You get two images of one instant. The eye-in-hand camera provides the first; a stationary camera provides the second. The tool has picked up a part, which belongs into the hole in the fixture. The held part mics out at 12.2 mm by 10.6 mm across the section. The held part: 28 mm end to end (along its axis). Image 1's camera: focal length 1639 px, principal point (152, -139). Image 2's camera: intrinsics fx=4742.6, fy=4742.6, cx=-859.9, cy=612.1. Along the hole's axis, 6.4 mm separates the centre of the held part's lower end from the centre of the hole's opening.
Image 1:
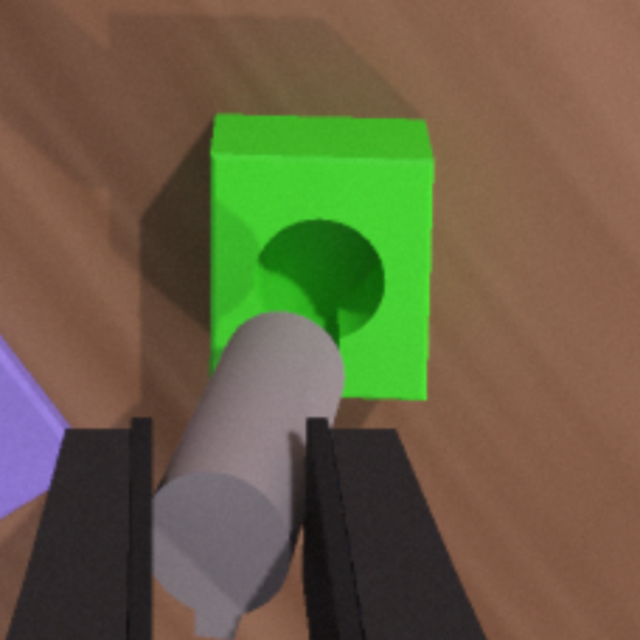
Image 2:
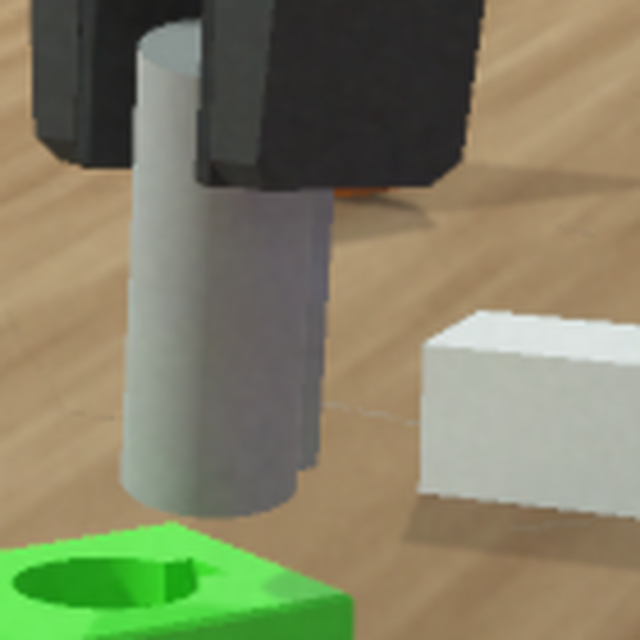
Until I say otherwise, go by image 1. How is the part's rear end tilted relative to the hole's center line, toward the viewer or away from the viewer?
Toward

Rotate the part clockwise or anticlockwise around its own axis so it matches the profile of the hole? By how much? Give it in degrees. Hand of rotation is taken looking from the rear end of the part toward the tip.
0°

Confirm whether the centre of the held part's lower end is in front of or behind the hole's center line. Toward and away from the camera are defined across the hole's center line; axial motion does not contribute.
Behind

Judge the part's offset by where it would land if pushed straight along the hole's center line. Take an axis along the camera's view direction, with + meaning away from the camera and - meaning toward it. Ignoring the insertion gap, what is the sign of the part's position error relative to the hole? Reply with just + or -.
+
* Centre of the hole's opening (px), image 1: (319, 280)
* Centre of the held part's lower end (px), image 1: (283, 370)
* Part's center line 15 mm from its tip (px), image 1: (250, 453)
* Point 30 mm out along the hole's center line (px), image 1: (325, 471)
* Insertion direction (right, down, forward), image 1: [0.08, -0.20, 0.98]
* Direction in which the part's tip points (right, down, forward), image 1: [0.24, -0.13, 0.96]
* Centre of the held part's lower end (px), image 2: (208, 481)
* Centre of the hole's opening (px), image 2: (106, 582)
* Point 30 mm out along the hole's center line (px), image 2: (109, 104)
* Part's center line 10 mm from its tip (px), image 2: (216, 331)
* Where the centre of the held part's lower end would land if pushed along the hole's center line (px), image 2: (207, 582)
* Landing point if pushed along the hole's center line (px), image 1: (283, 334)
